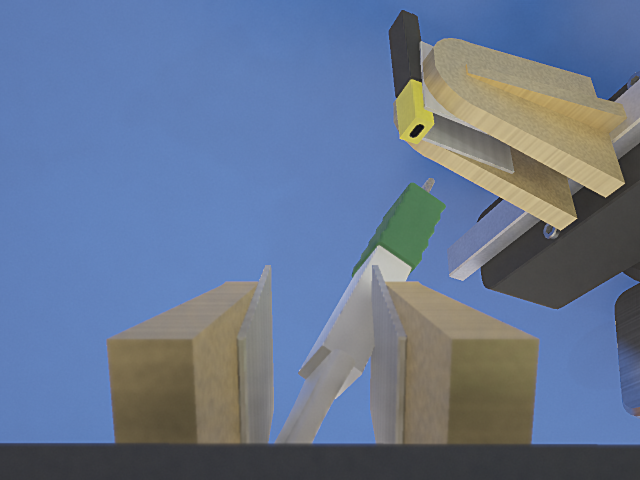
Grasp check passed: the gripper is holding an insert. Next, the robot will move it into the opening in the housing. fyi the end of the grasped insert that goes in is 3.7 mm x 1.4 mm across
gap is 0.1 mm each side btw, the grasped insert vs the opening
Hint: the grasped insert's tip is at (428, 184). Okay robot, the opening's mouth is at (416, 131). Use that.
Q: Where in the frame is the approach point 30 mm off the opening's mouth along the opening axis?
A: (432, 250)
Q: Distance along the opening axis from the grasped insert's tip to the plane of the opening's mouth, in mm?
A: 14 mm
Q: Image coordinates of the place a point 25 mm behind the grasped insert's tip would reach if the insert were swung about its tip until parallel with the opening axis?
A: (443, 296)
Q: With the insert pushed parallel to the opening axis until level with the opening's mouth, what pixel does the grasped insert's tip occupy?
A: (421, 132)
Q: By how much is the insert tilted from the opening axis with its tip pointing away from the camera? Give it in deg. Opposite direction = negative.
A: 23
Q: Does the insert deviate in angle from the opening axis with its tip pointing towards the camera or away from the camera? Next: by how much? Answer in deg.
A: 23° away
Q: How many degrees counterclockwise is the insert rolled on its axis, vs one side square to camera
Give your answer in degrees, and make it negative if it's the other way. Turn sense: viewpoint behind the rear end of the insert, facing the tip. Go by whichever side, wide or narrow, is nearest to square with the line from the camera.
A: -10
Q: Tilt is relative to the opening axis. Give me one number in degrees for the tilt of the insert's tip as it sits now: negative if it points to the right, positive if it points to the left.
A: -19°
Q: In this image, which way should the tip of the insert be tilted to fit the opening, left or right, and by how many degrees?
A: Left, 19 degrees
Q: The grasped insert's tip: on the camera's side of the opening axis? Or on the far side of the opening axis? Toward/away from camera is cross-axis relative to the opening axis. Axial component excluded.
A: far side
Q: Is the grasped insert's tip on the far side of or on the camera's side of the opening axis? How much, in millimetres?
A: 1 mm to the far side
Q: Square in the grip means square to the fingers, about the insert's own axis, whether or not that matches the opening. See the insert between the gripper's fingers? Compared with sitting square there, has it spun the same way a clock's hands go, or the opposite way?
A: It has spun the same way as a clock's hands, by 27°.
